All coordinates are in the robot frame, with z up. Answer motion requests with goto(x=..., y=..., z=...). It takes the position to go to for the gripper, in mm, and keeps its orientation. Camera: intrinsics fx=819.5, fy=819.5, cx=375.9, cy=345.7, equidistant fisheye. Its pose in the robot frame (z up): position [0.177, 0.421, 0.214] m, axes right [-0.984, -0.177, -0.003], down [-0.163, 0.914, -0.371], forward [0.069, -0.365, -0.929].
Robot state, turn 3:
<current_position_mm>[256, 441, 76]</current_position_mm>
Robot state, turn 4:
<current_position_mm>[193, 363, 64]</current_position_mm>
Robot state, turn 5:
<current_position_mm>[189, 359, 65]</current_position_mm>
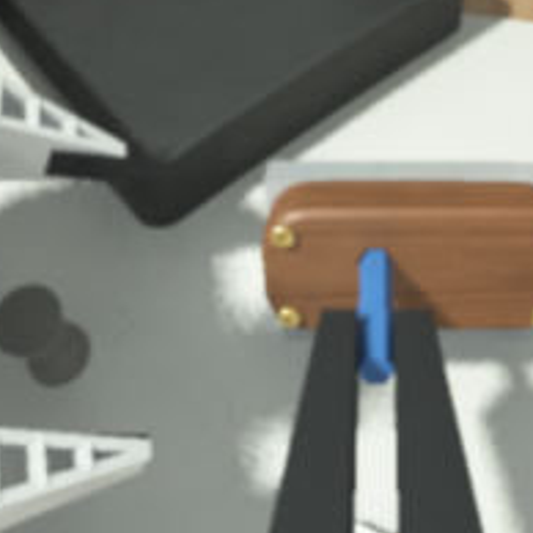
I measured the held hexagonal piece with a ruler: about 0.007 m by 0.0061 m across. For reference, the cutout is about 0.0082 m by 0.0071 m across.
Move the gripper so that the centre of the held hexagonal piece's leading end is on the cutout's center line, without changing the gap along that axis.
goto(x=189, y=359, z=65)
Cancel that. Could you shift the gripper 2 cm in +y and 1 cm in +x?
goto(x=199, y=379, z=65)
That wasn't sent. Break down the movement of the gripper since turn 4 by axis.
[-4, -4, 1]
